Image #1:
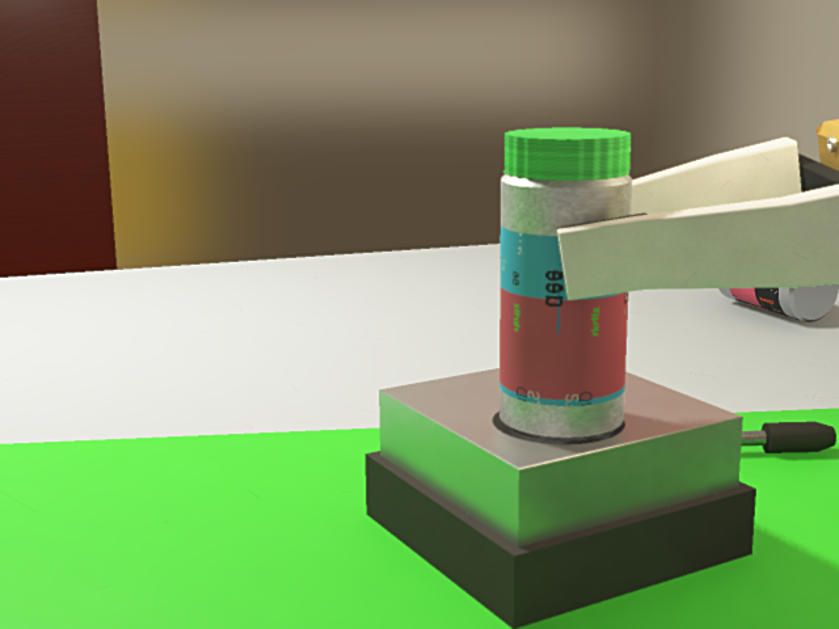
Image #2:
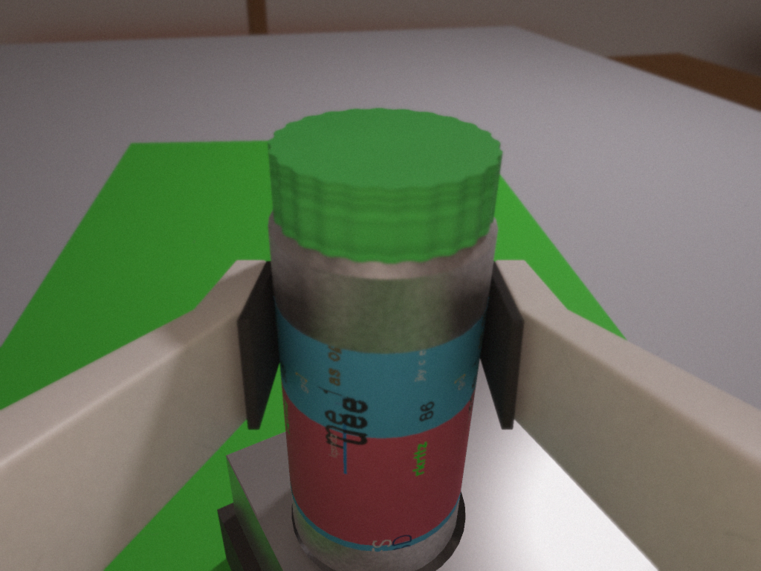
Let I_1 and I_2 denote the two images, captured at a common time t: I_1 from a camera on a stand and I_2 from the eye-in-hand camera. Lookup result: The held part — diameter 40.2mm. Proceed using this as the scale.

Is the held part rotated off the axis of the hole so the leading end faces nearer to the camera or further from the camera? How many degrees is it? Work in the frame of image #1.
0 degrees

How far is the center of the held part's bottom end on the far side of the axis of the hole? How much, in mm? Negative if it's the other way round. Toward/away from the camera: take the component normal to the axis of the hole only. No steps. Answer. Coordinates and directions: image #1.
-0.8

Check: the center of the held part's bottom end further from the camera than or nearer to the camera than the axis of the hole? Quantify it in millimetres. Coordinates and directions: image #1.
0.8 mm nearer

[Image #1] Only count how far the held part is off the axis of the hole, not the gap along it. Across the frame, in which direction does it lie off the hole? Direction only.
right

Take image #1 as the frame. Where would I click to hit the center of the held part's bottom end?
(560, 421)

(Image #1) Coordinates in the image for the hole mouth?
(558, 421)

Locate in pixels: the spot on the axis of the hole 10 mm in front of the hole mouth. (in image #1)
(559, 392)

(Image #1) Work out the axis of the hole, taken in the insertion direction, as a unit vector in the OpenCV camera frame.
[0.01, 0.97, 0.24]

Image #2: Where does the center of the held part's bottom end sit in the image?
(375, 507)

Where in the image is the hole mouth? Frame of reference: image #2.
(378, 505)

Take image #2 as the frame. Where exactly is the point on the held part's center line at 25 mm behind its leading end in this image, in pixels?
(377, 435)

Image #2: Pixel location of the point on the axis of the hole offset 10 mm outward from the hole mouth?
(379, 478)

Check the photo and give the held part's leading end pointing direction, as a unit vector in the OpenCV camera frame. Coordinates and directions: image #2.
[-0.02, 0.84, 0.54]

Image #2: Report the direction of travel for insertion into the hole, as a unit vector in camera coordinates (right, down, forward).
[-0.03, 0.84, 0.54]

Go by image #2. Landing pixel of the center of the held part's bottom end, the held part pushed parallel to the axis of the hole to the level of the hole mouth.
(375, 507)

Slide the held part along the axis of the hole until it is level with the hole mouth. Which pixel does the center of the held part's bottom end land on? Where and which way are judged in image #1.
(560, 422)

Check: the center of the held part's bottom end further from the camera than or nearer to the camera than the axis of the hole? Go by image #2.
nearer

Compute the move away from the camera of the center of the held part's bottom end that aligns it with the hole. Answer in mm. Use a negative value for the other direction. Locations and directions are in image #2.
0.8

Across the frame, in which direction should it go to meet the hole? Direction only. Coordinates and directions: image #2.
right

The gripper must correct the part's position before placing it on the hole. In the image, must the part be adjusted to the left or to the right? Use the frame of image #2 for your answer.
To the right
